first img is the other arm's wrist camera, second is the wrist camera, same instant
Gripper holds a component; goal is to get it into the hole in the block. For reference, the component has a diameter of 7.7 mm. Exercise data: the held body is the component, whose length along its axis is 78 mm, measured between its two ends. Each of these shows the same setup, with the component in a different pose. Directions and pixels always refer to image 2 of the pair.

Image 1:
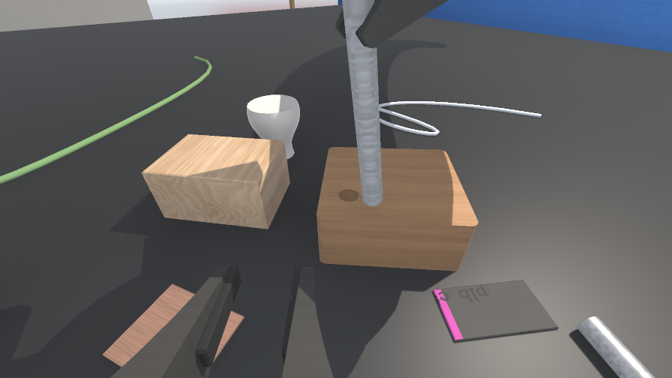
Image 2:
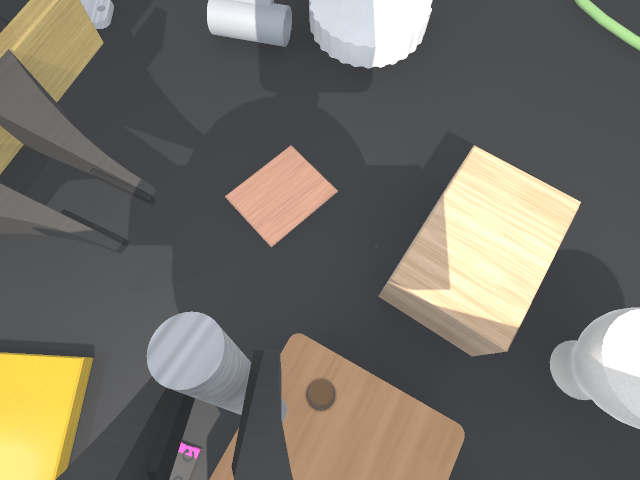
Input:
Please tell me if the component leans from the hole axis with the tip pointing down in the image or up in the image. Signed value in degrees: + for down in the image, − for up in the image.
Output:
8
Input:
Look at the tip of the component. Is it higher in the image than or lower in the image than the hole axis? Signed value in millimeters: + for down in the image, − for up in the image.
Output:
4
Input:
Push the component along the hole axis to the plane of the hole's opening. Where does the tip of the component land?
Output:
[275, 408]
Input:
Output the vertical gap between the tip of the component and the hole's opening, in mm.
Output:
6 mm

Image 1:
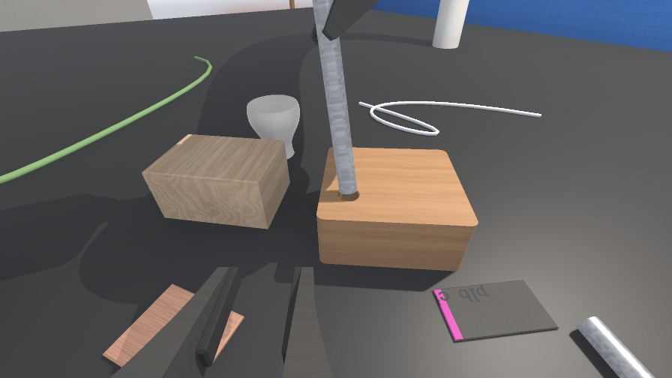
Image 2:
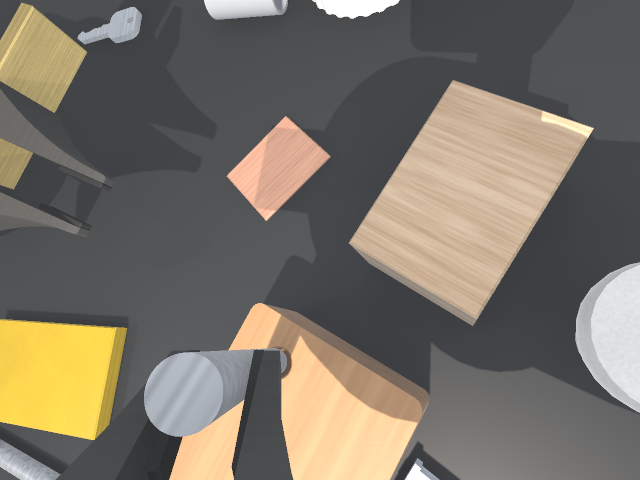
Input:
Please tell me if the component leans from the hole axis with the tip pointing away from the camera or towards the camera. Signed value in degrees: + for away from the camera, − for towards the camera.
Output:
19
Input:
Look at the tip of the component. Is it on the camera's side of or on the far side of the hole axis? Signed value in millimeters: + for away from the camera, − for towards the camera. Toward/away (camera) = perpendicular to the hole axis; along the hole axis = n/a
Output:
0
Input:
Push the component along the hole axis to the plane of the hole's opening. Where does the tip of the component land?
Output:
[276, 361]
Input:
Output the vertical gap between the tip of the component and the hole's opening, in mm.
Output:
2 mm

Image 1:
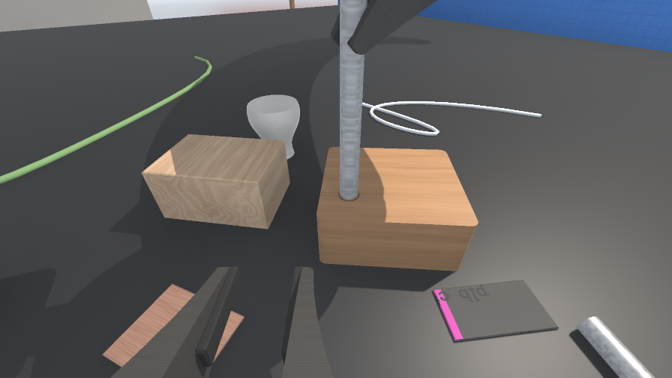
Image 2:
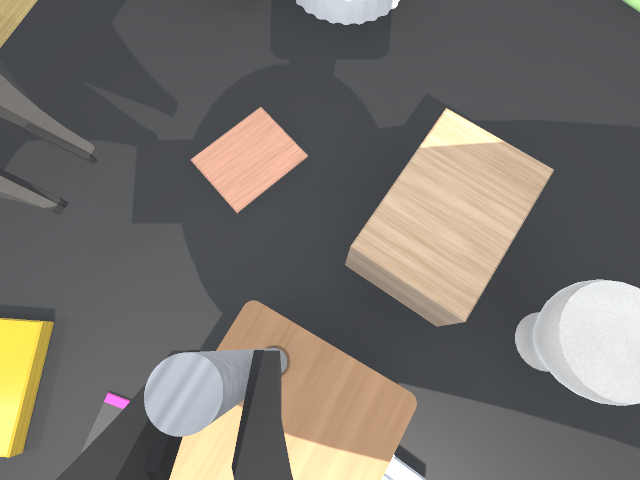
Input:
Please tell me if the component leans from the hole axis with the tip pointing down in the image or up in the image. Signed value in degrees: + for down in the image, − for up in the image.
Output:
0
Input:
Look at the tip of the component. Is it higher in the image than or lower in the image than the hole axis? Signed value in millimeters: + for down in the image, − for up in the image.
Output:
0
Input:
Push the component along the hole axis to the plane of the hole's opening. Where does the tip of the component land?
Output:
[273, 361]
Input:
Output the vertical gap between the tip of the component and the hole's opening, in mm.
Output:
0 mm

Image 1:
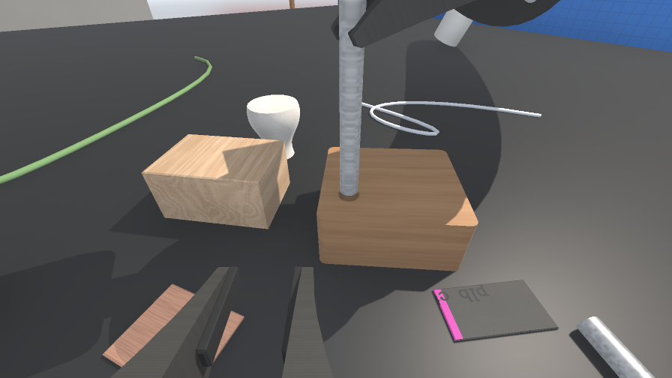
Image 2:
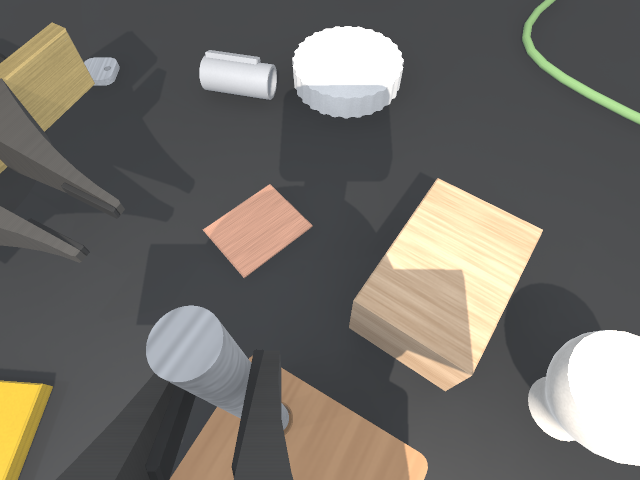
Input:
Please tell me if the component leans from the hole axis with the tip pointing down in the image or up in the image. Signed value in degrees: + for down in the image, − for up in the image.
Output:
0
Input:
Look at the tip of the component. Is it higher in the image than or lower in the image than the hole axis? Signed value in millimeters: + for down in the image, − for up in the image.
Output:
0
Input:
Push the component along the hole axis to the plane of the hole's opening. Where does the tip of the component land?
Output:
[275, 419]
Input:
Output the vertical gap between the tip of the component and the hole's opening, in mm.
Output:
2 mm
